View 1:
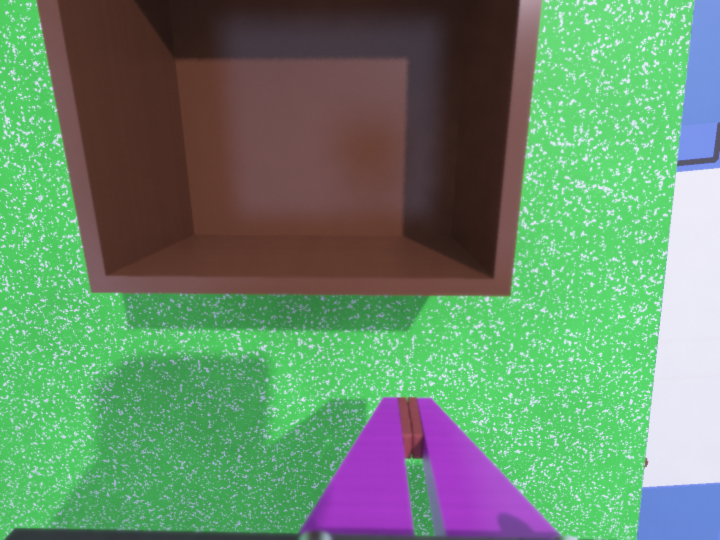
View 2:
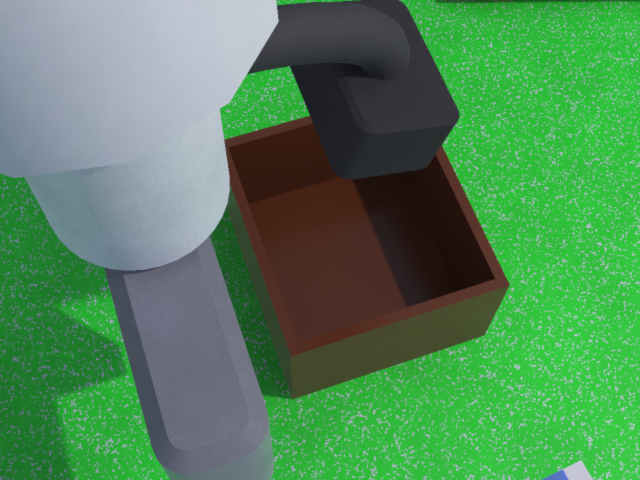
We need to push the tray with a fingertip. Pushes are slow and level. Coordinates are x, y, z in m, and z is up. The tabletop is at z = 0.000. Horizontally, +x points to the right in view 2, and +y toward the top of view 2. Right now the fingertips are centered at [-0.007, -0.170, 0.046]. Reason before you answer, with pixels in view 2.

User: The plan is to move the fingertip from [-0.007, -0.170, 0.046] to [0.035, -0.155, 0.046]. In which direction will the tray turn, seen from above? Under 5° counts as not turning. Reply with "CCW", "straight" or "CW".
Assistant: Center of mass: [353, 247]
Path: [186, 335] to [305, 298]
Looking along the push, its line passes 0.025 m right of the center of mass.
Pushing on the right turns it counterclockwise.
Answer: CCW
